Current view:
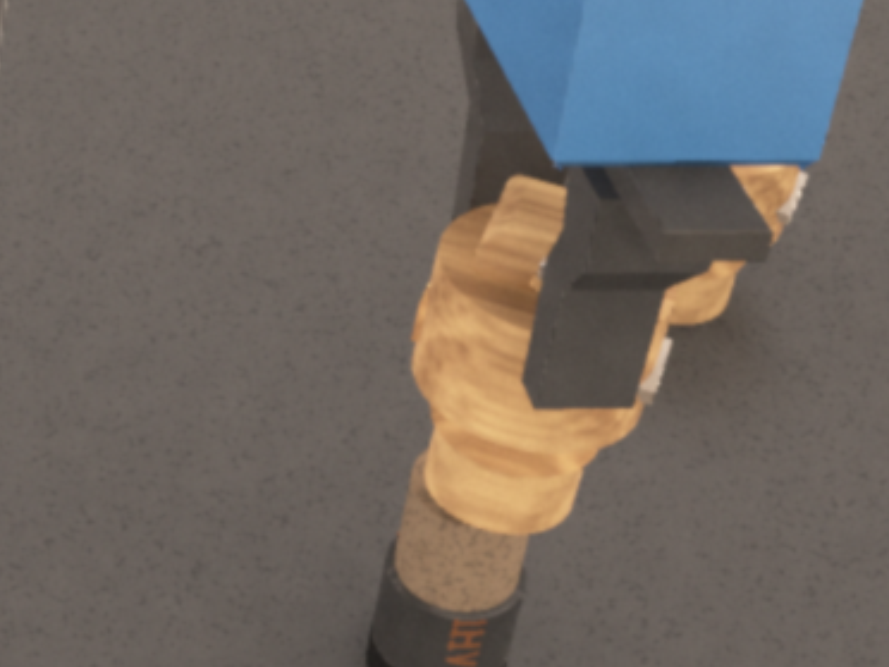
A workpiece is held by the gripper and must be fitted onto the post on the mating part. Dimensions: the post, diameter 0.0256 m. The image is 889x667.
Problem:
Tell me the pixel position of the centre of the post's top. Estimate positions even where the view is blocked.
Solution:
(475, 483)

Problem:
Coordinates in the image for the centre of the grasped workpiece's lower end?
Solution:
(497, 485)

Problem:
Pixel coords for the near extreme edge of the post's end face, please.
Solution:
(464, 526)

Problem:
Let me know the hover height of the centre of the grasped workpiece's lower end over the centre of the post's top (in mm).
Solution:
1.6 mm

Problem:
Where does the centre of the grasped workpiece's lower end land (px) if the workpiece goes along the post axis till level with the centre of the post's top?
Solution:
(496, 491)

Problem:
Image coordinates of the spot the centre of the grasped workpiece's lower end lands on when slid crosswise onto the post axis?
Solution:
(476, 477)

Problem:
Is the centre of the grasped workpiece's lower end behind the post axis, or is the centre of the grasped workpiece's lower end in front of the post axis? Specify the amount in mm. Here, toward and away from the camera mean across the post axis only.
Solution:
In front, 0.8 mm

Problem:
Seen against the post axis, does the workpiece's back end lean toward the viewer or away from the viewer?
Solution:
Away

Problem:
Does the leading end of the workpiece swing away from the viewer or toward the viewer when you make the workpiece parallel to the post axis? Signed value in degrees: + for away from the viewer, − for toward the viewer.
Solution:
5

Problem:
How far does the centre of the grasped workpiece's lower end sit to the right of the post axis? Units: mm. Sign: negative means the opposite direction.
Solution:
4.5

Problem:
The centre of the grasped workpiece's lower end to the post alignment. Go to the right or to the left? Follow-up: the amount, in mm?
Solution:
Left, 4.5 mm

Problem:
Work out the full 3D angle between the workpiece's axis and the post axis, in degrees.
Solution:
6°
